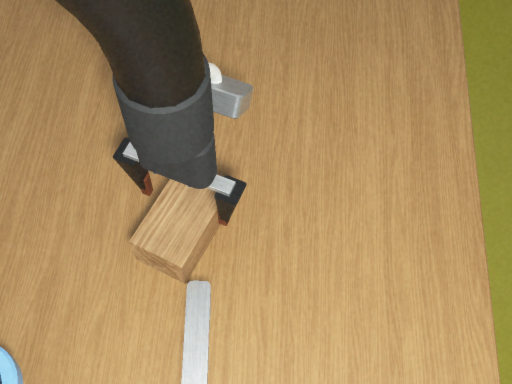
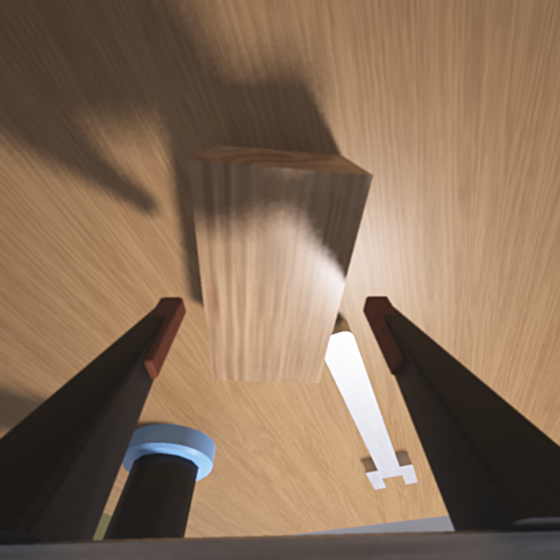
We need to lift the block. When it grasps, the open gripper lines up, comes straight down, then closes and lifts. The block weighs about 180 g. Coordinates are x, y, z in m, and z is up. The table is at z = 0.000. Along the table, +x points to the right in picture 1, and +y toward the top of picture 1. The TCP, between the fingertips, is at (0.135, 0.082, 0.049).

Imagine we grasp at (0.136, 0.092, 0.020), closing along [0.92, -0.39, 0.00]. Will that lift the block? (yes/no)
yes
